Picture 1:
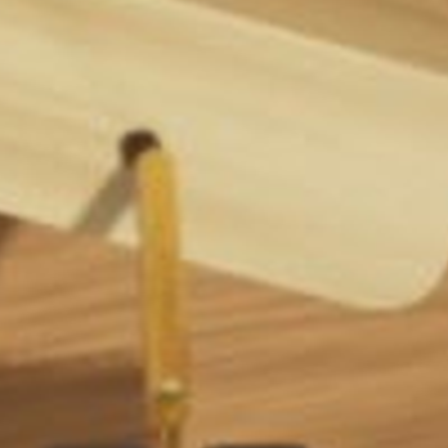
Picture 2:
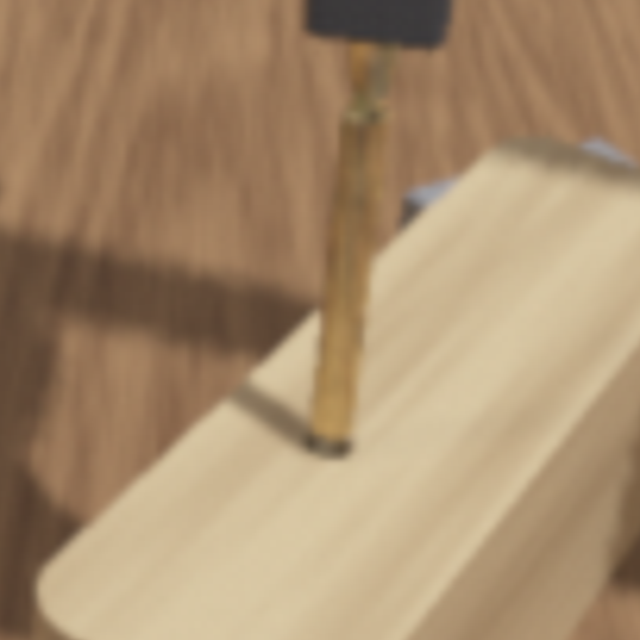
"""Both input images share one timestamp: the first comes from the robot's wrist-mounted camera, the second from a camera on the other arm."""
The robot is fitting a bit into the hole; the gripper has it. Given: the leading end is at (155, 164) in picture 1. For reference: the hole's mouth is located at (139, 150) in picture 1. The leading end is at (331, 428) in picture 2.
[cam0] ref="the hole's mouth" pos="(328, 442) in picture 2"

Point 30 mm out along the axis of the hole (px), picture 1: (175, 409)
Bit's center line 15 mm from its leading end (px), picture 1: (162, 291)
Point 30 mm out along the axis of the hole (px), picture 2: (386, 90)
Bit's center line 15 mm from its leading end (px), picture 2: (350, 253)
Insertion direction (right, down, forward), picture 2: [-0.06, 0.83, 0.56]
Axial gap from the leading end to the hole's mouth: 2.1 mm
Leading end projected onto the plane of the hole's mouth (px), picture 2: (327, 451)
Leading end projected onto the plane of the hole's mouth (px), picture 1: (152, 149)
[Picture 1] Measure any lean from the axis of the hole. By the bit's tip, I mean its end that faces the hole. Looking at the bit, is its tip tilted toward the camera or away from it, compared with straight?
toward
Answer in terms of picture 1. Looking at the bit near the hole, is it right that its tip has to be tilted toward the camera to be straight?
No
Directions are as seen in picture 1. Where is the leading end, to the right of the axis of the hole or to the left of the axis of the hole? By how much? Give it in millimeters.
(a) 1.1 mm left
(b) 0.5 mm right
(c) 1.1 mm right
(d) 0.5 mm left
c
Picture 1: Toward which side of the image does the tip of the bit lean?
Right
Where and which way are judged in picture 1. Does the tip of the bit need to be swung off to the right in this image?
No.
